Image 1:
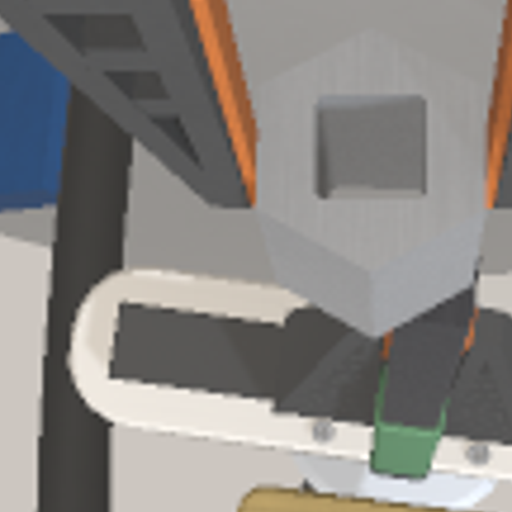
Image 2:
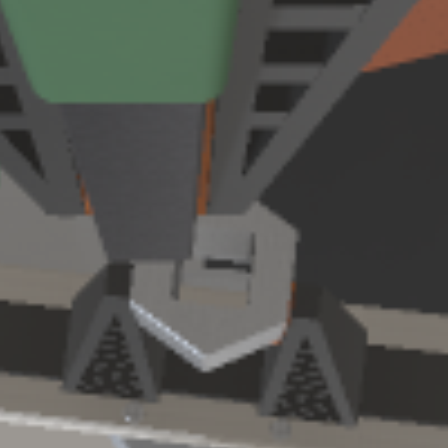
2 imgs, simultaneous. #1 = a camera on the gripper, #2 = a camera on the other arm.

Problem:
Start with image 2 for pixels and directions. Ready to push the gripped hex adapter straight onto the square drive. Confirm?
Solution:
Not yet. Turn the gripped hex adapter 8° clockwise, as seen from its tail end. Shift the gripped hex adapter 8 mm to the left and 2 mm toward the top of the picture. Then guide it straight on.
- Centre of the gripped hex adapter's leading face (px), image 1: [375, 232]
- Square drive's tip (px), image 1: [437, 285]
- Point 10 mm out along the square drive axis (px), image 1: [443, 258]
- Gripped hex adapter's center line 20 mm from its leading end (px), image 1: [372, 158]
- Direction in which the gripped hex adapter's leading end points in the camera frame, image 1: [-0.01, 0.26, 0.97]
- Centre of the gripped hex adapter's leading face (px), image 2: [213, 266]
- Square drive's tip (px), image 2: [148, 218]
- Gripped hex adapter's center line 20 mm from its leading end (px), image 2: [213, 290]
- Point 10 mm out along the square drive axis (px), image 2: [150, 235]
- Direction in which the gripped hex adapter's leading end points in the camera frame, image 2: [-0.03, -0.08, -1.00]
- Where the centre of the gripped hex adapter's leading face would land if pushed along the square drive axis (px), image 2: [219, 235]
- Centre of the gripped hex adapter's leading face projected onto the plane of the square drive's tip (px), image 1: [371, 292]
